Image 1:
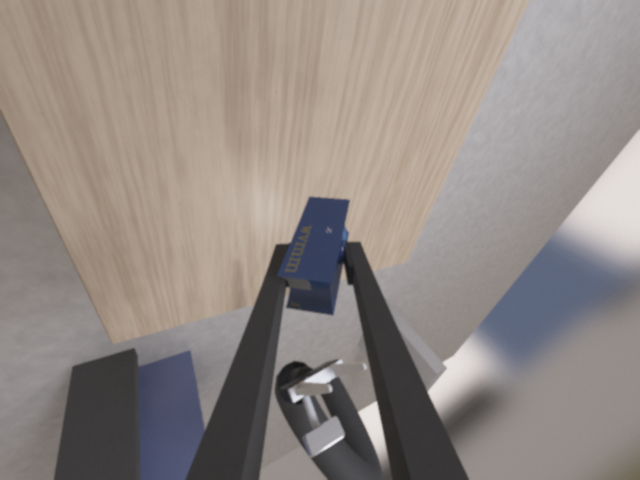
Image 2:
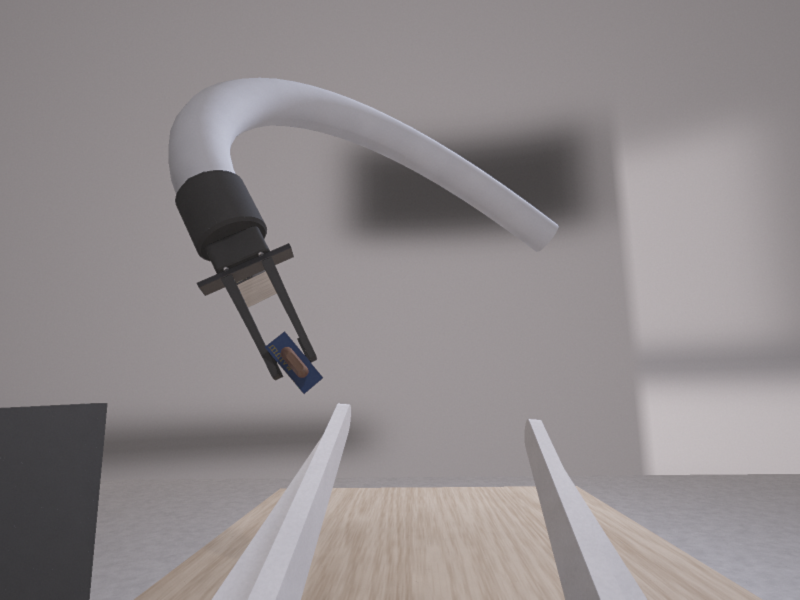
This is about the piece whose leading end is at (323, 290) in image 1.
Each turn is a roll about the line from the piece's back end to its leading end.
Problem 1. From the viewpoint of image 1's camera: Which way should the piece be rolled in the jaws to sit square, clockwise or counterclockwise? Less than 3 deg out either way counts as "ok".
Counterclockwise
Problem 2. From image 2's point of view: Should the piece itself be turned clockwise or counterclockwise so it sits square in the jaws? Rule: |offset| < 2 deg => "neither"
Clockwise
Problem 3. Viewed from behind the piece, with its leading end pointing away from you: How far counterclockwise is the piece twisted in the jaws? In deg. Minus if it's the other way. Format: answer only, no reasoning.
-13
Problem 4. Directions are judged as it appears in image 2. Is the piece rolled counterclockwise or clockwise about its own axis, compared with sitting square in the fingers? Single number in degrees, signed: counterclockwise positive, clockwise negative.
13
